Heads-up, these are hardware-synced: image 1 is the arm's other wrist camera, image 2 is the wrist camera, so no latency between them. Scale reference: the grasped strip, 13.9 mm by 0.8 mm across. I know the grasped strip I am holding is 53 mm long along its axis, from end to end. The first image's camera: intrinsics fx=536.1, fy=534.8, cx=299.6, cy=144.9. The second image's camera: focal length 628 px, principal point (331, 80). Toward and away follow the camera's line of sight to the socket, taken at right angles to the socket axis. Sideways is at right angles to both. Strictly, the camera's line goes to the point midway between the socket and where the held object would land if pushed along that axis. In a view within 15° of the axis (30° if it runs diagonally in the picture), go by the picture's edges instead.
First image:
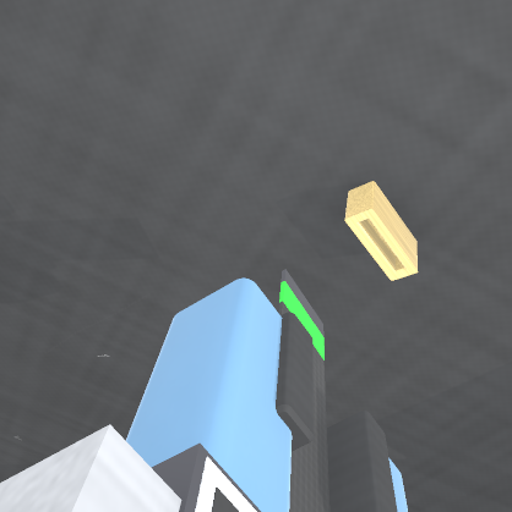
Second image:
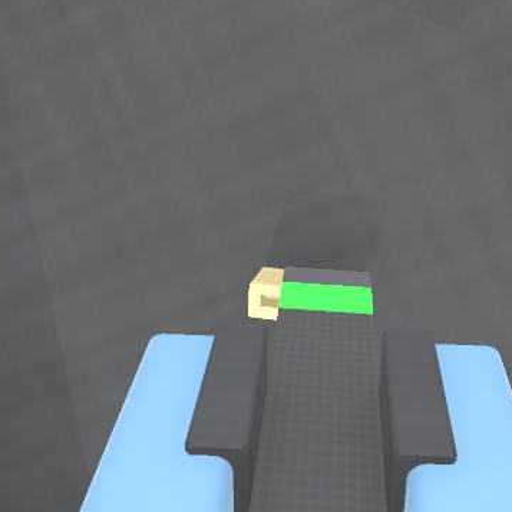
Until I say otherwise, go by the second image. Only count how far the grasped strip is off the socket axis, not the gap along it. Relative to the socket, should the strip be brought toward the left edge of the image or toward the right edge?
It should be brought toward the left edge.

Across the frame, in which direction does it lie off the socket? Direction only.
right

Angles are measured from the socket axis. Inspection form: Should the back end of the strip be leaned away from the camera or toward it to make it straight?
The back end should be leaned 11° toward the camera.

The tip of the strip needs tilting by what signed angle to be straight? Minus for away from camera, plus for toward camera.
-11°

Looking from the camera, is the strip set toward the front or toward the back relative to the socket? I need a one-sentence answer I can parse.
It is set toward the front.

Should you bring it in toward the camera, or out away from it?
Out away from it

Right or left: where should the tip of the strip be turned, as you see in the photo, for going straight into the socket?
right

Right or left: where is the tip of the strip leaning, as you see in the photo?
left

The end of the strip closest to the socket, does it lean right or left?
It leans left.

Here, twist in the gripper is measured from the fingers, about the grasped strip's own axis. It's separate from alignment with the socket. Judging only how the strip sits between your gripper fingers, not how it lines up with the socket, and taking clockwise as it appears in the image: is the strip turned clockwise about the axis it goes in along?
Yes

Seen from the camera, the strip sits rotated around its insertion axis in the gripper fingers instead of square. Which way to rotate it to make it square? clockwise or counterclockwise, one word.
counterclockwise

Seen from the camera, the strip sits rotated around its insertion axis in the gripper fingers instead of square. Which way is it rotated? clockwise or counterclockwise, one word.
clockwise

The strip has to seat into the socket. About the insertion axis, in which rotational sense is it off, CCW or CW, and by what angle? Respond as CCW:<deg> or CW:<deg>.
CW:2
